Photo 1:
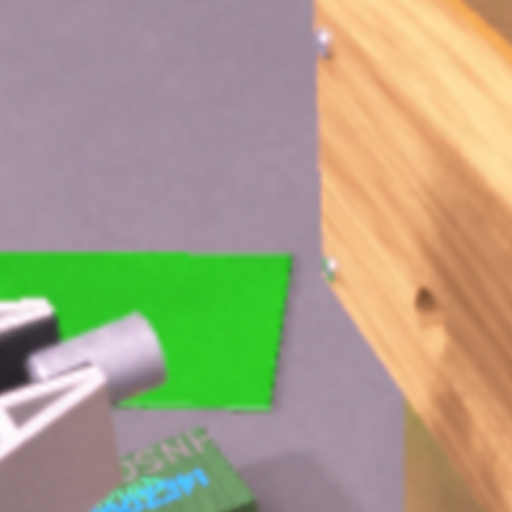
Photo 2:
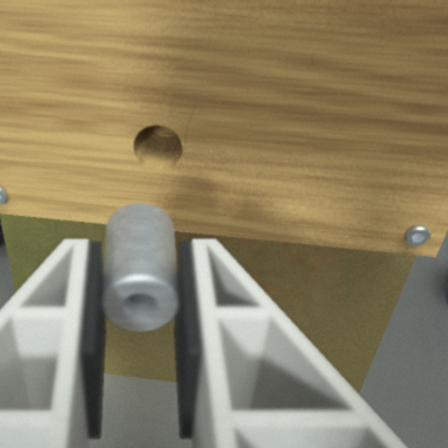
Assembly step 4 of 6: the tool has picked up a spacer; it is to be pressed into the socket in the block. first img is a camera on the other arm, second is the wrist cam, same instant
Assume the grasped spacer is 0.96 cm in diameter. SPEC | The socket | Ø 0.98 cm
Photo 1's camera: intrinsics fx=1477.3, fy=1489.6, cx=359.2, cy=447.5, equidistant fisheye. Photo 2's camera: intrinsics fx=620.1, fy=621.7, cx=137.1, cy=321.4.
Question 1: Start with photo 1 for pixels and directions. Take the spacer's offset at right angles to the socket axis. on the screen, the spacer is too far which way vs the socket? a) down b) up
b
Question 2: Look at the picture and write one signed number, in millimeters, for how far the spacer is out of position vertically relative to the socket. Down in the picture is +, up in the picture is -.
-6.2 mm
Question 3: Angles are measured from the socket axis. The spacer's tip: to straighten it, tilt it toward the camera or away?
Toward, by 7°.
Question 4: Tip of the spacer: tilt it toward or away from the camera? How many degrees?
Toward, 7°
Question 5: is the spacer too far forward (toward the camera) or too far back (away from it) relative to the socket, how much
too far forward, 9.0 mm
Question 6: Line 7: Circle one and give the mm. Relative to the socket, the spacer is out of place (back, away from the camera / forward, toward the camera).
Forward, toward the camera, 9.0 mm
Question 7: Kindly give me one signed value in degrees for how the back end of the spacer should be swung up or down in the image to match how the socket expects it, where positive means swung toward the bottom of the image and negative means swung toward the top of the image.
-6°
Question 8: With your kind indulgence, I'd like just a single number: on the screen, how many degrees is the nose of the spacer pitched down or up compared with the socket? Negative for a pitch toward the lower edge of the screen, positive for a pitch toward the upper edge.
+6°
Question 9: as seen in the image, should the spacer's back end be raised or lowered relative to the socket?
it should be raised.
